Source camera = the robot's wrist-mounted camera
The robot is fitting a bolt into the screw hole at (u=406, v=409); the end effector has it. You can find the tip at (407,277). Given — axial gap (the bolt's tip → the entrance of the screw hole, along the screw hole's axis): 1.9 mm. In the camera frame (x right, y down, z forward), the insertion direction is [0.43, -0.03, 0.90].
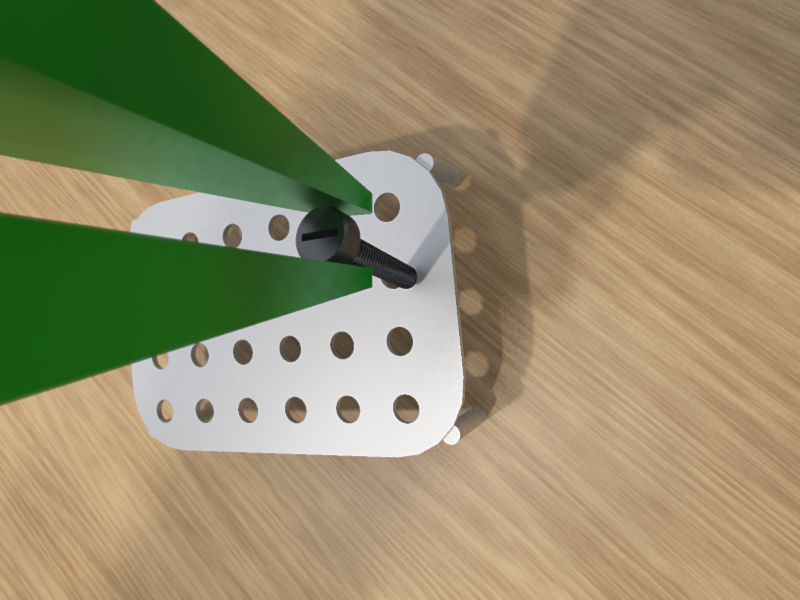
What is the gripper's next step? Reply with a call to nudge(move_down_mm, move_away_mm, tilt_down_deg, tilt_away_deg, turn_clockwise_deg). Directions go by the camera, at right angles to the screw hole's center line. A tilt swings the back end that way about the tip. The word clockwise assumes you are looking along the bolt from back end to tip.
nudge(31.5, 9.3, 10, 3, 0)

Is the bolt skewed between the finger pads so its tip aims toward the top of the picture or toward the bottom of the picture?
down
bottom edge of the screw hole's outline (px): (409,423)
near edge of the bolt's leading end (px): (418,274)
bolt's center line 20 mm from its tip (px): (369,259)
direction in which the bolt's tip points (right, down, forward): [0.42, 0.16, 0.90]
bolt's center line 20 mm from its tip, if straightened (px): (367,276)
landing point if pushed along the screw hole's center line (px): (410,277)
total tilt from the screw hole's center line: 11°
